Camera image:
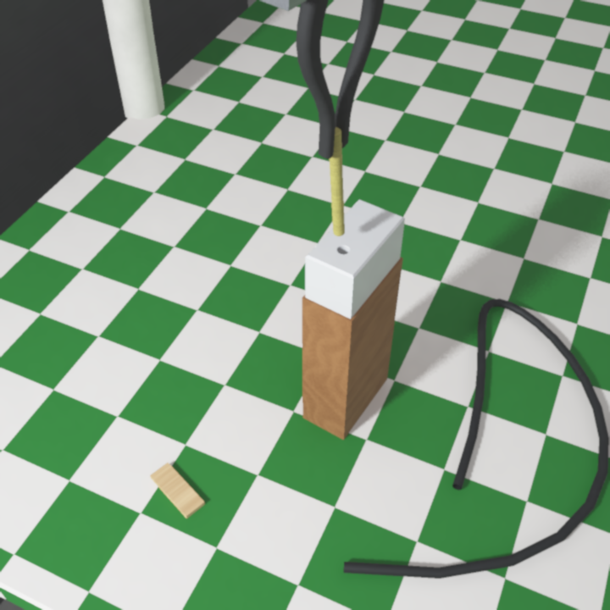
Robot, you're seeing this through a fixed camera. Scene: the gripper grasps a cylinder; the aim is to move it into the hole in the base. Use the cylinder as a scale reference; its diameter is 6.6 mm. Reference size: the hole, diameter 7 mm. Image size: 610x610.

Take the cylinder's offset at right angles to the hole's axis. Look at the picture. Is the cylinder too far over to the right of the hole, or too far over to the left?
left
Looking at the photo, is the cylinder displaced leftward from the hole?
Yes
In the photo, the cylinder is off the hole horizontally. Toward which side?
The left side
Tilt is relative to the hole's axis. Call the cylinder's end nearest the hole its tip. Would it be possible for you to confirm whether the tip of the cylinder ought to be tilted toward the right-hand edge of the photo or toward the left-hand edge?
It ought to be tilted toward the left-hand edge.
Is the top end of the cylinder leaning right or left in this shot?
Left.
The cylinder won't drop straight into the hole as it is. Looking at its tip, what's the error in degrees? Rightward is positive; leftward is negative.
+3°
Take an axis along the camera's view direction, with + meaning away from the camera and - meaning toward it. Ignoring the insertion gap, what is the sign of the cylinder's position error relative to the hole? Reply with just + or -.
+
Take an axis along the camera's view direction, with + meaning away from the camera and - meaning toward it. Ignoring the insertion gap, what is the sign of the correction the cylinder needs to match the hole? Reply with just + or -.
-
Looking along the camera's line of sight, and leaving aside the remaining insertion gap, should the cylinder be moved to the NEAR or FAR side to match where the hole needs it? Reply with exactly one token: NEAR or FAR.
NEAR
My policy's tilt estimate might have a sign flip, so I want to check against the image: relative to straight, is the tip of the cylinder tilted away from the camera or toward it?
The tip is tilted away from the camera.
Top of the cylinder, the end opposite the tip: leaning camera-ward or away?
Camera-ward
